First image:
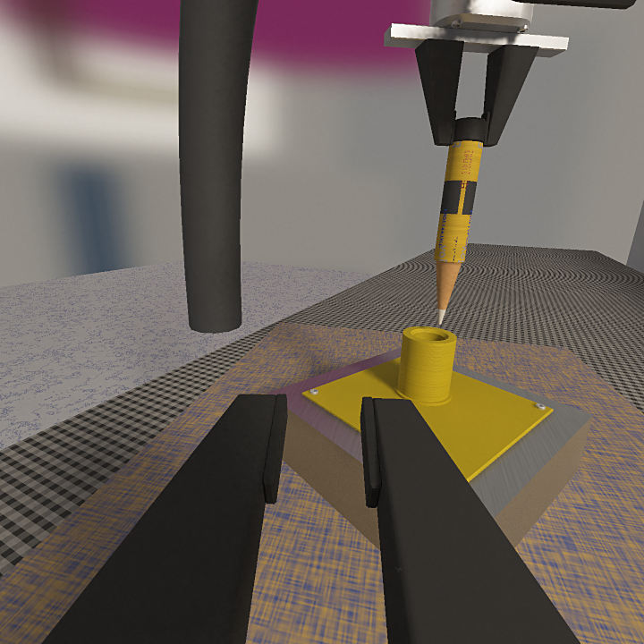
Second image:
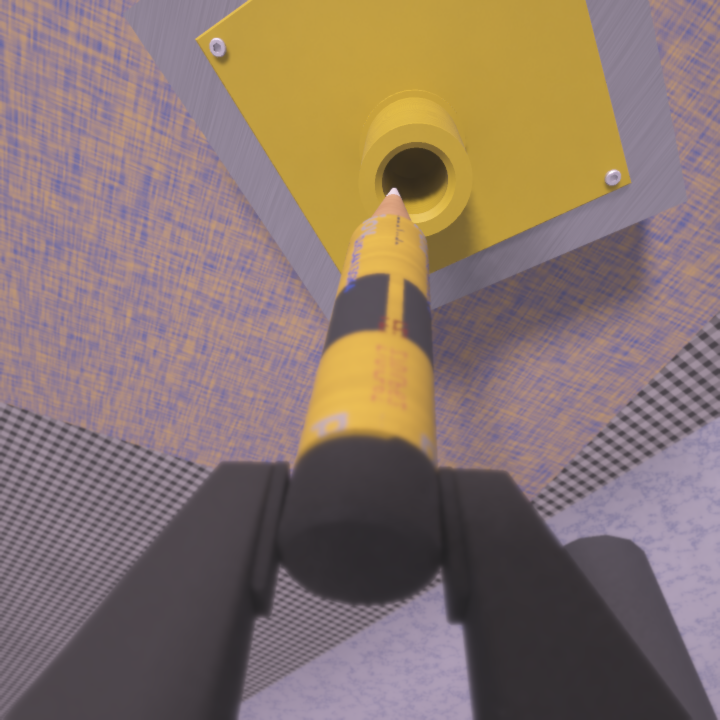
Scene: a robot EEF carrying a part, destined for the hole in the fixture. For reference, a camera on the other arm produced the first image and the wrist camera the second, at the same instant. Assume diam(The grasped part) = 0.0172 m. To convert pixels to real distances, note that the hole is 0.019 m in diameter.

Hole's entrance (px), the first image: (429, 334)
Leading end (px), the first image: (439, 324)
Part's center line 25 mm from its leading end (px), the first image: (445, 284)
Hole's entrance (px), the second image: (415, 184)
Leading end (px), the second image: (394, 191)
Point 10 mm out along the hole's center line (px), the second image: (416, 196)
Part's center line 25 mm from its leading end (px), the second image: (390, 227)
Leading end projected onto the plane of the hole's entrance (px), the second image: (394, 183)
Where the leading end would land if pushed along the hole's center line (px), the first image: (438, 334)
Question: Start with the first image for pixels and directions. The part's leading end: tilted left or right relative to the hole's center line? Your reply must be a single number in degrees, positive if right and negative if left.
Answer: -1
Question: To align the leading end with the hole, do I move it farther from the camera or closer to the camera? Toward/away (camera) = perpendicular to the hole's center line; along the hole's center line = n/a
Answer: Closer
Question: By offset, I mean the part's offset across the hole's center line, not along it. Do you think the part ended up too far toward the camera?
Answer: No
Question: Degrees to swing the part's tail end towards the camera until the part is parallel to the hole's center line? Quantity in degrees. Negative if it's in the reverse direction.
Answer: 1
